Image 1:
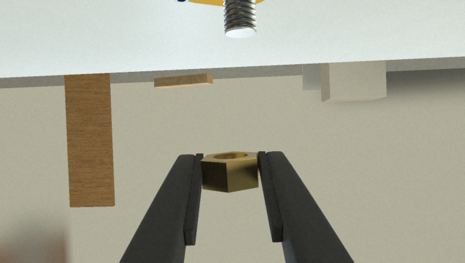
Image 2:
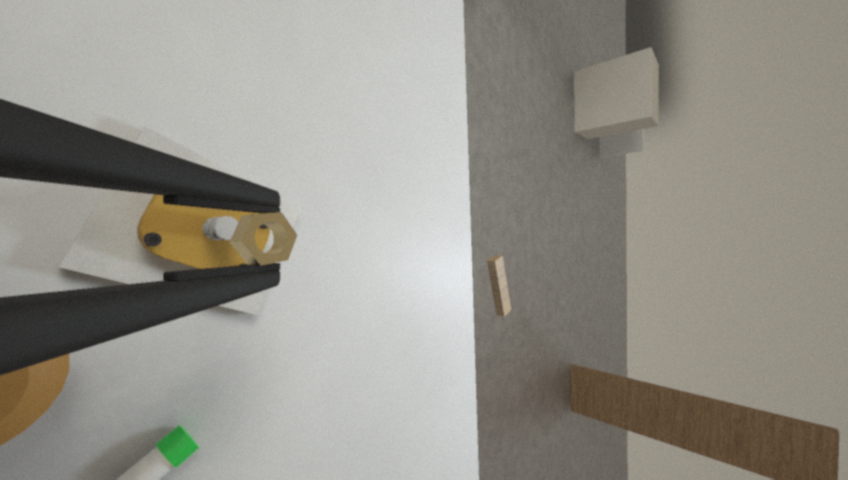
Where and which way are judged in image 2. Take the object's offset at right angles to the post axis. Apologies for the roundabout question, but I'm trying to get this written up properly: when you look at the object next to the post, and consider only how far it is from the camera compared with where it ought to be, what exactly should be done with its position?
Move it farther from the camera

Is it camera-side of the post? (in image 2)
Yes.

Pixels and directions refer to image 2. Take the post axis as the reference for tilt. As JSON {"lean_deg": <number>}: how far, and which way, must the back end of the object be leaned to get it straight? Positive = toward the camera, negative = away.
{"lean_deg": 5}

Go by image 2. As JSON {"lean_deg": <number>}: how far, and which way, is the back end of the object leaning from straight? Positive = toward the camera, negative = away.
{"lean_deg": -5}

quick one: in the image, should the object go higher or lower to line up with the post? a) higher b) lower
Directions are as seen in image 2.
a

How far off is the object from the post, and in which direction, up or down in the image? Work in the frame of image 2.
4.3 mm down

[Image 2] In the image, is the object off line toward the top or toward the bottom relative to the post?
Toward the bottom
